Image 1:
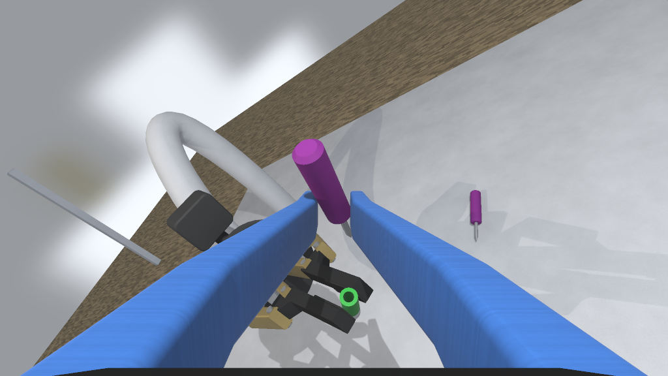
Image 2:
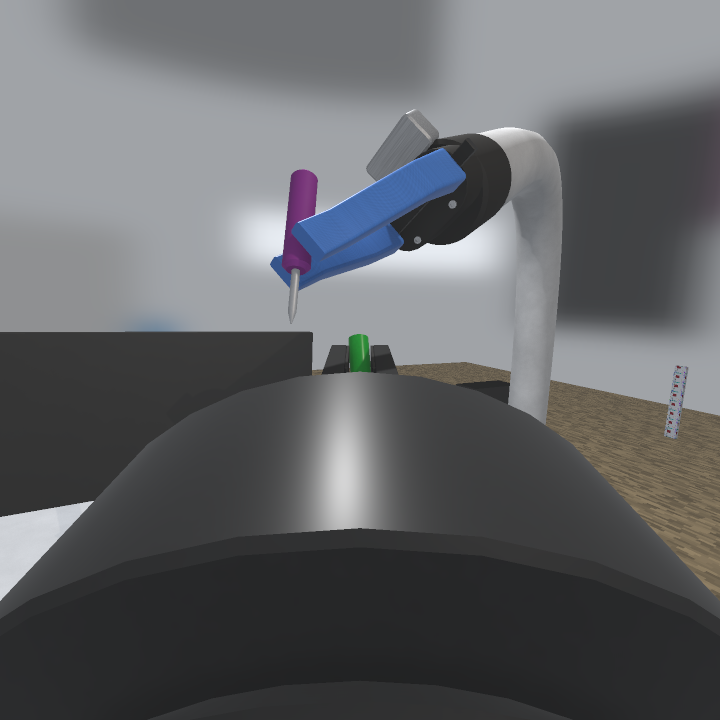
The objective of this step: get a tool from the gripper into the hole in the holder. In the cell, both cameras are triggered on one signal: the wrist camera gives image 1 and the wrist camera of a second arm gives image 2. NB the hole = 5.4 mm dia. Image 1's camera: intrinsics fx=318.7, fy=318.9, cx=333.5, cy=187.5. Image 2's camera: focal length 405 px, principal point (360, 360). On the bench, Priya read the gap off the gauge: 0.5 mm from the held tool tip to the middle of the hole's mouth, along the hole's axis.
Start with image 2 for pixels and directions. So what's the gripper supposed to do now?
Swing the tool's back end 5° left and 7° farther from the camera, pivoting on its leading end. Move the tool 0.0290 m right and 0.0148 m farther from the camera. Then slide it straight in.
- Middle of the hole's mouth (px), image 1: (348, 296)
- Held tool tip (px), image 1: (351, 237)
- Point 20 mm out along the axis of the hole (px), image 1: (344, 282)
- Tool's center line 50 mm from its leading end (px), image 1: (325, 185)
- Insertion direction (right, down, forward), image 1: [0.12, 0.59, 0.80]
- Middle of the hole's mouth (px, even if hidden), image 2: (358, 338)
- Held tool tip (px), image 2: (291, 323)
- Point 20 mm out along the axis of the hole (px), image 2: (355, 300)
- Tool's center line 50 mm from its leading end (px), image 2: (300, 221)
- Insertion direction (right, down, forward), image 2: [0.06, 0.92, -0.39]
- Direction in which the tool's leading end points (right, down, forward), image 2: [-0.04, 0.96, -0.29]
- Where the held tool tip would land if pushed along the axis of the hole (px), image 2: (291, 324)
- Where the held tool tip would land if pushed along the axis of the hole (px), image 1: (351, 237)
